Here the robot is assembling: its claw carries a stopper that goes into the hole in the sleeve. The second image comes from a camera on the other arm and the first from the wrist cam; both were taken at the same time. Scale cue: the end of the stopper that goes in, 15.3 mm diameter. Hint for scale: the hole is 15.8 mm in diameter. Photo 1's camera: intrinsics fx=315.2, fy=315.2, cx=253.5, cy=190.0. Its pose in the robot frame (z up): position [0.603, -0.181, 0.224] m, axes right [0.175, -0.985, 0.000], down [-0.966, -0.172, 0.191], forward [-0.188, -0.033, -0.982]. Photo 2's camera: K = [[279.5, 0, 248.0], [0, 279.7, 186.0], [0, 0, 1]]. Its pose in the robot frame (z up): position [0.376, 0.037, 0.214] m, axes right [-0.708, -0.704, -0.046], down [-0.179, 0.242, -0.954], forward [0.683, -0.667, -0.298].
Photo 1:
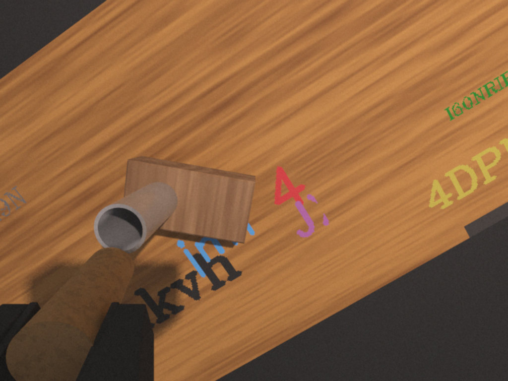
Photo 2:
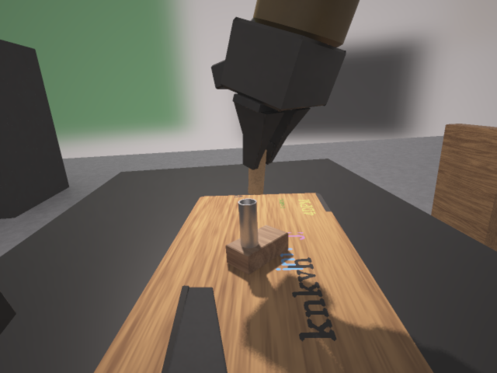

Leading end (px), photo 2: [255, 193]
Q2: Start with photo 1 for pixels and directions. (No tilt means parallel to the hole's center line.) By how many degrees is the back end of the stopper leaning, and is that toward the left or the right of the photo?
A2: 9°, toward the right.
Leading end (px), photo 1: [111, 267]
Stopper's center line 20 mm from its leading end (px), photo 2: [256, 172]
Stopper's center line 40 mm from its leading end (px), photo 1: [54, 353]
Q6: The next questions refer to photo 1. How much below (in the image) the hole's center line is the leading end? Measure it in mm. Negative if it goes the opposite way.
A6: 9.8
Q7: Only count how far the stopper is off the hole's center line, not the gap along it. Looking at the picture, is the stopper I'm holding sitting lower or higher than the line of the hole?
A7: lower
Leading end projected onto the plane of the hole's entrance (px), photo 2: [256, 203]
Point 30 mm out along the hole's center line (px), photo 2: [245, 172]
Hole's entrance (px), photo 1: [120, 229]
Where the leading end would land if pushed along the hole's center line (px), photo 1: [123, 255]
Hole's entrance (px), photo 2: [247, 201]
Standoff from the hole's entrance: 10.0 mm
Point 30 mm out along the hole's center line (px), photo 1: [71, 265]
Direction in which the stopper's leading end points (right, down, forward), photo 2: [-0.05, 0.98, 0.18]
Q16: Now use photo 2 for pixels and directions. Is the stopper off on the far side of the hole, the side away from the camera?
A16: No
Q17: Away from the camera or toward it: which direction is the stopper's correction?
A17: Away from the camera.
